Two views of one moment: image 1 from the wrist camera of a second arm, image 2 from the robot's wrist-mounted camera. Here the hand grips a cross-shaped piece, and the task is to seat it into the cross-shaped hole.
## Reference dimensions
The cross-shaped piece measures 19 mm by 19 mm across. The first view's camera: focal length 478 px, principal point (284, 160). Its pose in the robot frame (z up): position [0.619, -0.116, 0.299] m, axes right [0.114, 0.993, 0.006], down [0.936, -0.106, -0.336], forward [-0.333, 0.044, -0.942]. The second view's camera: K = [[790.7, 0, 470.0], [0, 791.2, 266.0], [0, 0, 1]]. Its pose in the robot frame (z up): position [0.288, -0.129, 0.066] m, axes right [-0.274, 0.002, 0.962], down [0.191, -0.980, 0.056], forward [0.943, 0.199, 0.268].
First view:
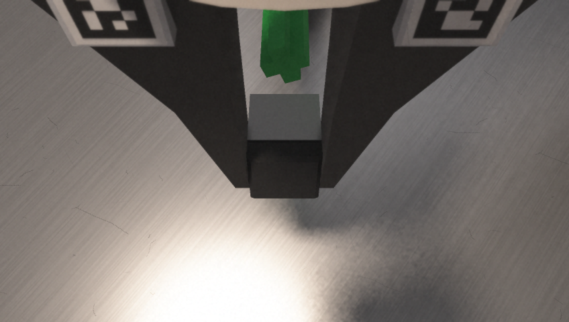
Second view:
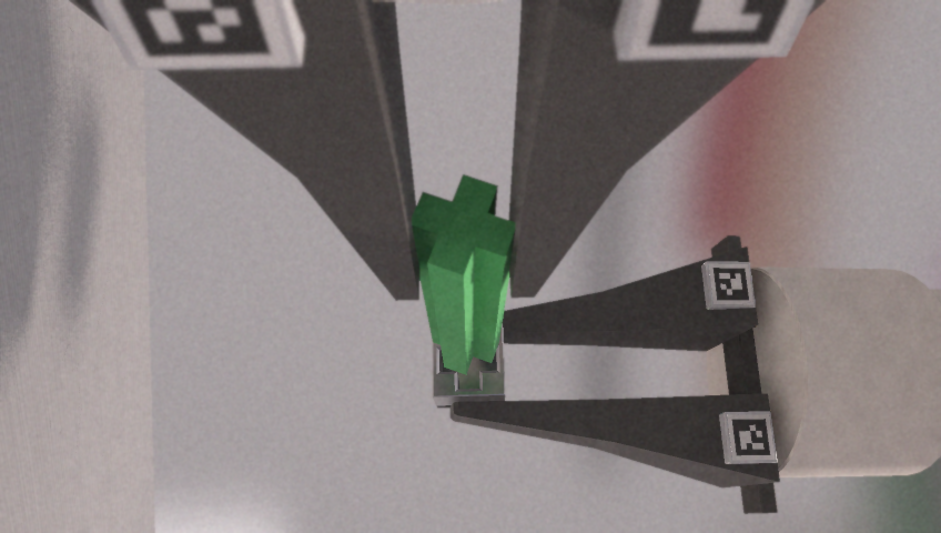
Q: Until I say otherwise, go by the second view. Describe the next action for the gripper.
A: Roll the cross-shaped piece 21° anticlockwise, as seen from its tail end. Then slide it straight in.
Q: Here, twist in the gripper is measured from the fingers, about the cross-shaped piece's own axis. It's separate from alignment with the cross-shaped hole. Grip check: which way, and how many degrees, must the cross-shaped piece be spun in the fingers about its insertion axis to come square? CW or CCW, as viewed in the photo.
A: CCW 21°
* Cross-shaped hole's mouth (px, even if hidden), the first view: (284, 116)
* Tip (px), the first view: (284, 65)
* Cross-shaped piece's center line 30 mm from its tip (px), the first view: (285, 18)
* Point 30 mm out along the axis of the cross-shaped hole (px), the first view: (284, 61)
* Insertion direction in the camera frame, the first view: [0.00, 0.80, -0.60]
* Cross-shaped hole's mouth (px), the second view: (468, 359)
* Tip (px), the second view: (466, 341)
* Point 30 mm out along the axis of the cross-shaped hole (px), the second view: (465, 340)
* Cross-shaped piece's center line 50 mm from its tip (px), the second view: (464, 295)
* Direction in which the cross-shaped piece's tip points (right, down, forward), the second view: [0.00, 0.32, 0.95]
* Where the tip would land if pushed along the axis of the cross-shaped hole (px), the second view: (468, 359)
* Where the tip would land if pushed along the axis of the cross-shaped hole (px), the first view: (284, 116)
